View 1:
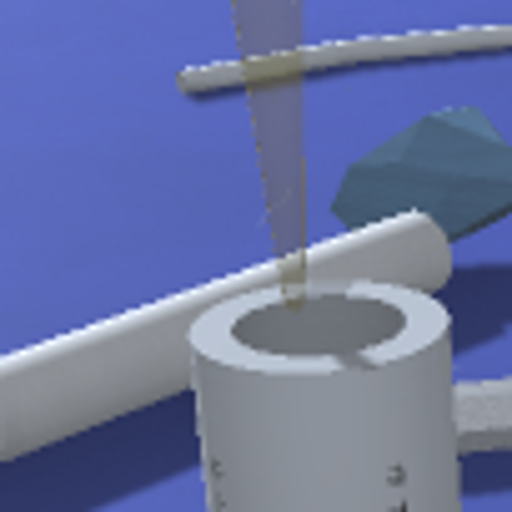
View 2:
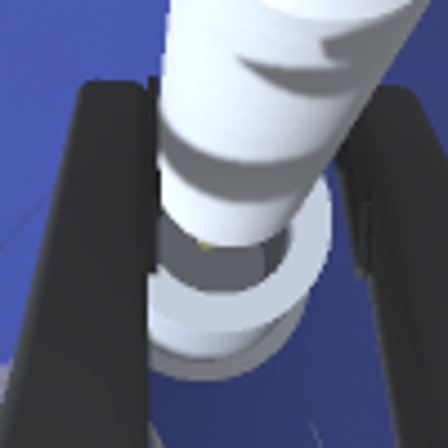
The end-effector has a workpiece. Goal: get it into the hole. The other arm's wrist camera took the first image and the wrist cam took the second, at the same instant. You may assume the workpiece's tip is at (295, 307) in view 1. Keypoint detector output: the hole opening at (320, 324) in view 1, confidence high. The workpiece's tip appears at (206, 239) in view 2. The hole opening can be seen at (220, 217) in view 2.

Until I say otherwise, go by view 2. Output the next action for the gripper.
Move the workpiece 2.3 mm up in the image. Then push it straight in.
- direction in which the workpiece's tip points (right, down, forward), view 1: [-0.01, 0.91, 0.41]
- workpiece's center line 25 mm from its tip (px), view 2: (218, 205)
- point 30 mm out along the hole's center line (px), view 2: (237, 171)
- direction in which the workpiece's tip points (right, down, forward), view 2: [-0.01, 0.32, 0.95]
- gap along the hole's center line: 1.1 mm
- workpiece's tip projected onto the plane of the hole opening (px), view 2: (206, 241)
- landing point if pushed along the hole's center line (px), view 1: (296, 319)
